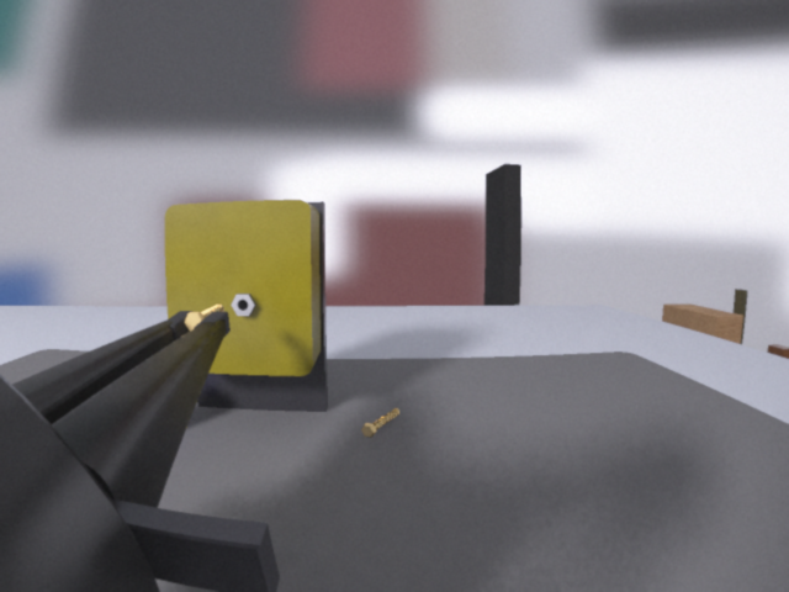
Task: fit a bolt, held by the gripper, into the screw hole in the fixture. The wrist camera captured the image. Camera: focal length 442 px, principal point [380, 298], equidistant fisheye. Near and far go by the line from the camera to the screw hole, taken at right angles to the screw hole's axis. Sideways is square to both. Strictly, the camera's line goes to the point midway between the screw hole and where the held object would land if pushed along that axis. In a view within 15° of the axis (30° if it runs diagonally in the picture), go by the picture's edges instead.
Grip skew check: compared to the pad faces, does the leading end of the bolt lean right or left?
Left
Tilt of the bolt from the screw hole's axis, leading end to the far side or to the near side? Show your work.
If it were straight, the bolt would be seen about 21° from end-on
It's seen about 19° from end-on
Its tail end leans 21 - 19 = 2° to the near side, so its leading end points to the far side
Answer: Far side
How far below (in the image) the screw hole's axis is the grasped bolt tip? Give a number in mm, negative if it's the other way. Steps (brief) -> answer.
Leading end at [220, 309], screw hole at [242, 305]
Gap along the axis ≈ 34.4 mm
Pushed straight in, it lands at [240, 300]
Its miss has a component of 5.3 px toward the top of the picture
Scale that way ≈ 1.78 px/mm
Offset = 5.3 / 1.78 = 3.0 mm
Answer: -3.0
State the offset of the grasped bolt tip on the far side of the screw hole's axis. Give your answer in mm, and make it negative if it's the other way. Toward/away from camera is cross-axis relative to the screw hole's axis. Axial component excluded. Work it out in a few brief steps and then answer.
Leading end at [220, 309], screw hole at [242, 305]
Gap along the axis ≈ 34.4 mm
Pushed straight in, it lands at [240, 300]
Its miss has a component of 0.5 px to the far side
Scale that way ≈ 1.67 px/mm
Offset = 0.5 / 1.67 = 0.3 mm
Answer: 0.3
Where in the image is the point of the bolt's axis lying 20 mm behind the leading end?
[207, 315]
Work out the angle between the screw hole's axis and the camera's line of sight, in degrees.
18
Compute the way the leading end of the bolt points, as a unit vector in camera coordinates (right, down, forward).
[-0.06, -0.12, 0.99]
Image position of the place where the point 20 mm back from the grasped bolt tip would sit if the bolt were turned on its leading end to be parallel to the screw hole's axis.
[205, 315]
